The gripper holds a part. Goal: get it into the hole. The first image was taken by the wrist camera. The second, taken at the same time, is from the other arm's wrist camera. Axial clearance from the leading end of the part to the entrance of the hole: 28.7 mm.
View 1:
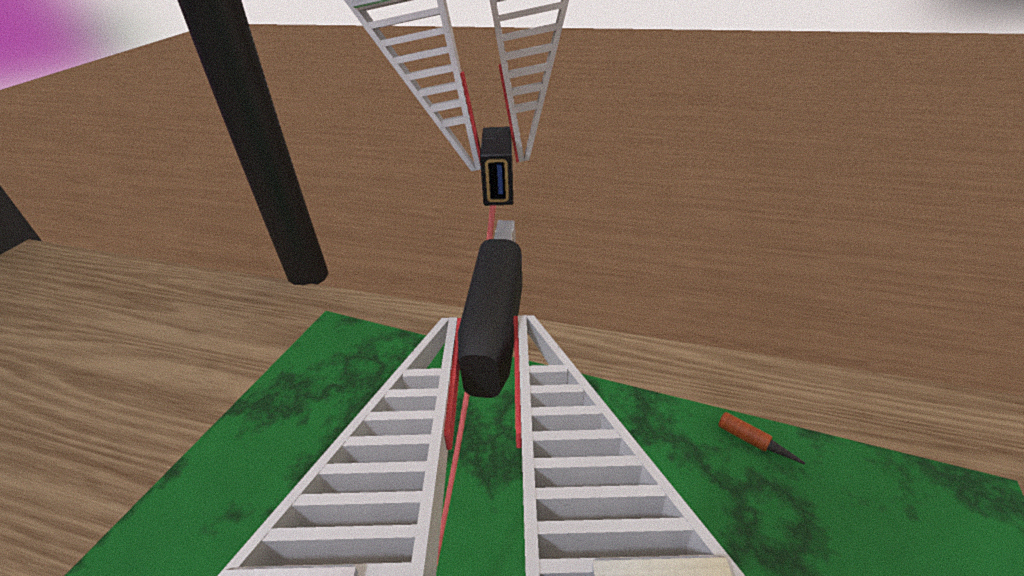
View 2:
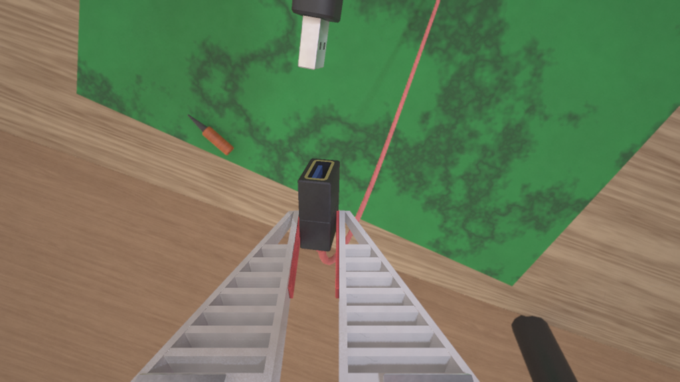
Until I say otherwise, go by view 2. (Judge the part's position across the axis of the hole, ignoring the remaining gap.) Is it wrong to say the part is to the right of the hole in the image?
Yes
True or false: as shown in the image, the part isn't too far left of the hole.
False
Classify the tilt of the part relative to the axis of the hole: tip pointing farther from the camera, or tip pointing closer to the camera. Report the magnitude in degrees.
3 degrees closer
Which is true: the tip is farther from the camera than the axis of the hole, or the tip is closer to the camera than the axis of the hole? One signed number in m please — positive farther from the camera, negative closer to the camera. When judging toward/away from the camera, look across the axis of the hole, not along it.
0.0037
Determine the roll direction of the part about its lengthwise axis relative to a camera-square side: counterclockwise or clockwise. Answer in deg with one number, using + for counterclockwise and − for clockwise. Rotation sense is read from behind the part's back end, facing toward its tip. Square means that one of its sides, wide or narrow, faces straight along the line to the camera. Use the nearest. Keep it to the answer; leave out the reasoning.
-12
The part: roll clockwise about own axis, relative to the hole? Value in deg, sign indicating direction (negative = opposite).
0
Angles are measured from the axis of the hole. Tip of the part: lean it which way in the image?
Right
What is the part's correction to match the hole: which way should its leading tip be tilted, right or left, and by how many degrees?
Right, 8 degrees
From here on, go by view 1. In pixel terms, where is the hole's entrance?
(497,181)
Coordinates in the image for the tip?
(507,238)
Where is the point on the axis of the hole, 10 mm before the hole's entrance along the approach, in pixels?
(496,196)
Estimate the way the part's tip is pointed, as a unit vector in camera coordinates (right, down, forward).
[0.11, -0.67, 0.74]
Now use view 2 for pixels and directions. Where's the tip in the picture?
(311,67)
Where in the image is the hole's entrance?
(320,169)
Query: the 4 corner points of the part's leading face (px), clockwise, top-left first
(297,66), (308,64), (323,67), (314,69)
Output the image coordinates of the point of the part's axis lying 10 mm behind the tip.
(316,26)
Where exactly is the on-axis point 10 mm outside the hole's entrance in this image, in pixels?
(320,137)
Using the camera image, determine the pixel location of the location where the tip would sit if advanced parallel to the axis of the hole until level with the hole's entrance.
(312,164)
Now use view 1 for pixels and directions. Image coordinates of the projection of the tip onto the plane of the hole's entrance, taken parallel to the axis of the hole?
(507,190)
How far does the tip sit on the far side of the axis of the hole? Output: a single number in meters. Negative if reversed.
0.0030
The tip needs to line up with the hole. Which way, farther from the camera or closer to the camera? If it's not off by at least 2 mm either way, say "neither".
Closer
